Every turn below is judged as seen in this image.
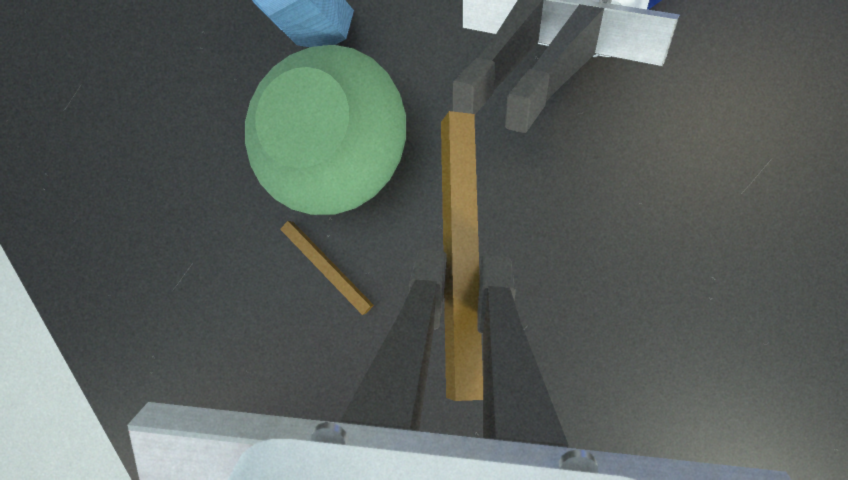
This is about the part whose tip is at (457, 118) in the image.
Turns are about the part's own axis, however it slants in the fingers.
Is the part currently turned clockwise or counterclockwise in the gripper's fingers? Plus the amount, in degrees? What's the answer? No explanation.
19° clockwise

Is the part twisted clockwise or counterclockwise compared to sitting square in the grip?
Clockwise
